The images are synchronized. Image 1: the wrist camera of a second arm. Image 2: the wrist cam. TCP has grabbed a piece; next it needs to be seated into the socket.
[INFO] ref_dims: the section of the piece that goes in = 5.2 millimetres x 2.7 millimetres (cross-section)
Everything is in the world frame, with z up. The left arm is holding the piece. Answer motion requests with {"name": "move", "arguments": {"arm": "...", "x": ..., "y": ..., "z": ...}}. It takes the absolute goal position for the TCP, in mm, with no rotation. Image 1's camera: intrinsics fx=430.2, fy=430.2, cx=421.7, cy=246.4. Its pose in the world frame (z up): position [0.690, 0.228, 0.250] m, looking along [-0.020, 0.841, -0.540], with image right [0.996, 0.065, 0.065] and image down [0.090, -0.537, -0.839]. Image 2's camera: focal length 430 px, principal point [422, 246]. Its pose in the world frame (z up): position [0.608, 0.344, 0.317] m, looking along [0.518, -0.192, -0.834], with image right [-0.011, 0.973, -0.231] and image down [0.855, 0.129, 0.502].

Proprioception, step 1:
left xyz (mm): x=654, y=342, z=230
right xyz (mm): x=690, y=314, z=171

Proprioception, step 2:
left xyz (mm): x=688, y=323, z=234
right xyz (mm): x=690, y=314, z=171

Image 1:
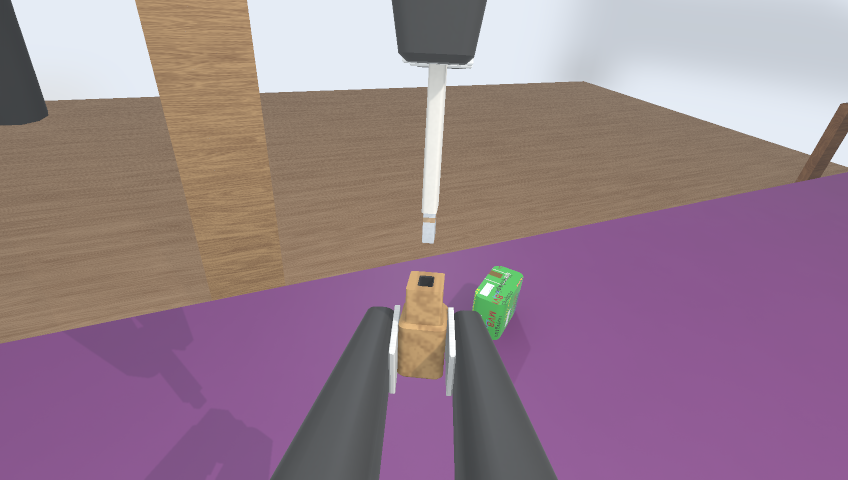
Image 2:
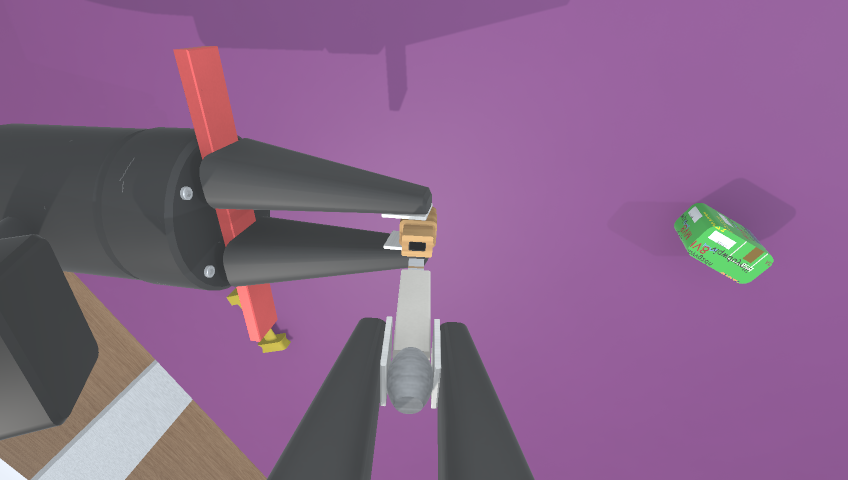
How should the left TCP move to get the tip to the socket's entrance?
{"name": "move", "arguments": {"arm": "left", "x": 688, "y": 321, "z": 223}}
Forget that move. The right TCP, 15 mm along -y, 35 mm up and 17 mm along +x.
{"name": "move", "arguments": {"arm": "right", "x": 707, "y": 299, "z": 206}}
